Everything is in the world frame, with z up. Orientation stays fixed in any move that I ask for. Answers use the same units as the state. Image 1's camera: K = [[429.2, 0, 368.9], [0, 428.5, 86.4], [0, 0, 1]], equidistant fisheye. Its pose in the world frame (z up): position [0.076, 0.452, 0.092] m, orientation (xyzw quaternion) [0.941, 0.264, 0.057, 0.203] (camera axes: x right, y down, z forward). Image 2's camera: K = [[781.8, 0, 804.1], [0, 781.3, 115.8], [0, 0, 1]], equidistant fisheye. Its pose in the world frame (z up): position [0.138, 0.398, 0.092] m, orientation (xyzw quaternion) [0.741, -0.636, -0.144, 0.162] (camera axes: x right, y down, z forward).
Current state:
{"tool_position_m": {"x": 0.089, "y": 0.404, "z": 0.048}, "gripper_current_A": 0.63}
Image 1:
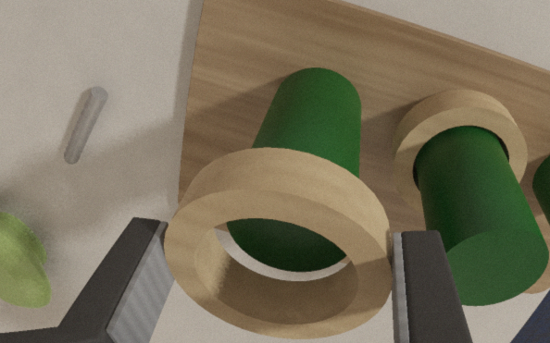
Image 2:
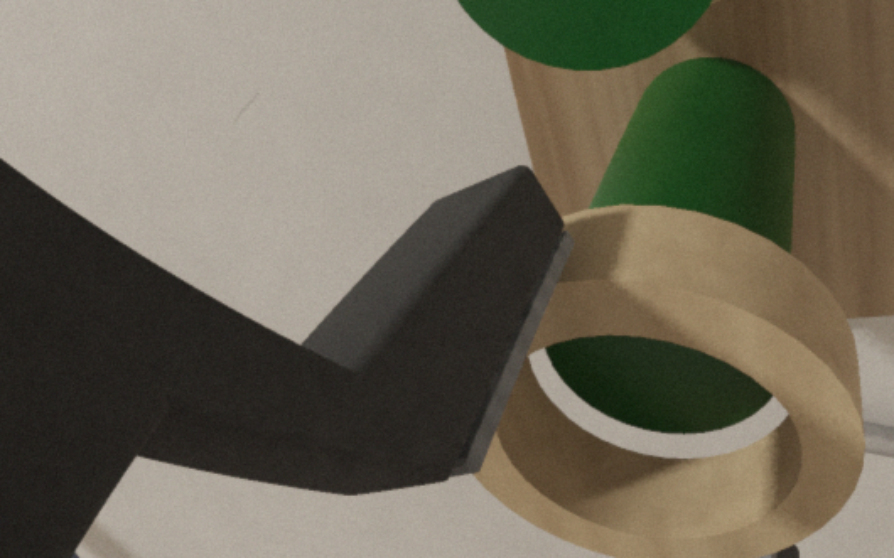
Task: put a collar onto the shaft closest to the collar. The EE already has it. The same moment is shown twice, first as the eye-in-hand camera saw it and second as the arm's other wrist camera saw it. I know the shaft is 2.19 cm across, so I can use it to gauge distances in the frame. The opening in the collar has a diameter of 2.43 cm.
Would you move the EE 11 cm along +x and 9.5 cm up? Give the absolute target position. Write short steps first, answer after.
Now at {"x": 0.089, "y": 0.404, "z": 0.048}
Move by {"x": 0.110, "y": 0.000, "z": 0.095}
x: 0.089 + 0.110 = 0.199
y: 0.404 + 0.000 = 0.404
z: 0.048 + 0.095 = 0.143
Answer: {"x": 0.199, "y": 0.404, "z": 0.143}
